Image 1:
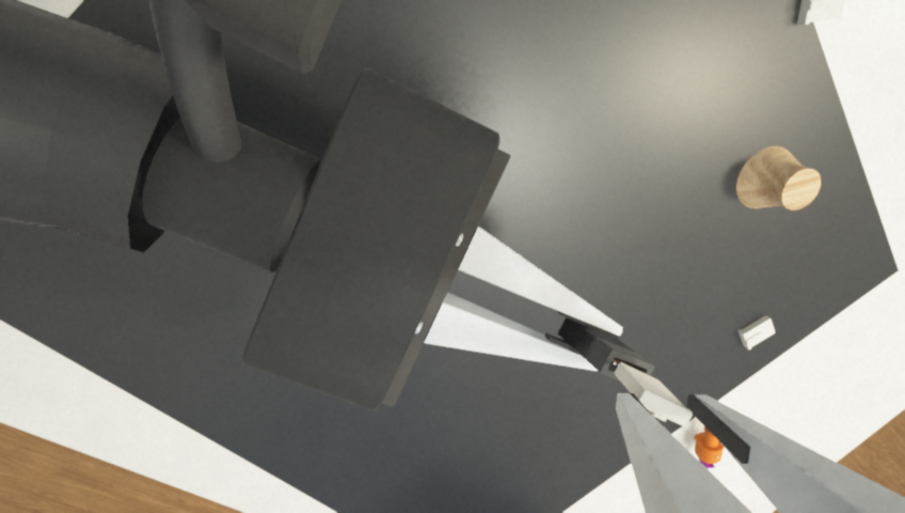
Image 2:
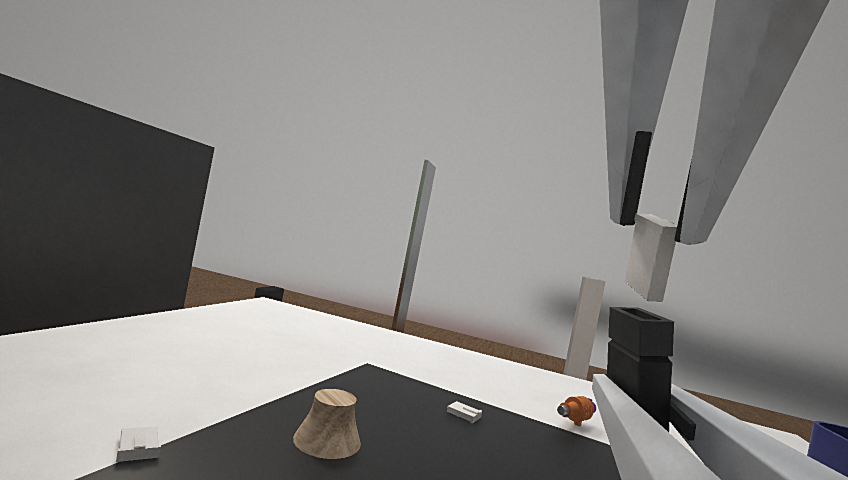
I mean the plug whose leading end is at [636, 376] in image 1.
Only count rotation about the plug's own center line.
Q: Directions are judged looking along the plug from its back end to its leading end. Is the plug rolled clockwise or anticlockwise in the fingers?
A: clockwise
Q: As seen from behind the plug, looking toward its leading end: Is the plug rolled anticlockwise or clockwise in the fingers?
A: clockwise
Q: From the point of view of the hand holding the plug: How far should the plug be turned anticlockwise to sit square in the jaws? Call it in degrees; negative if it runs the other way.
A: 24
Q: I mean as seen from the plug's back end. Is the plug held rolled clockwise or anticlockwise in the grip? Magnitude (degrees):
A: 24° clockwise
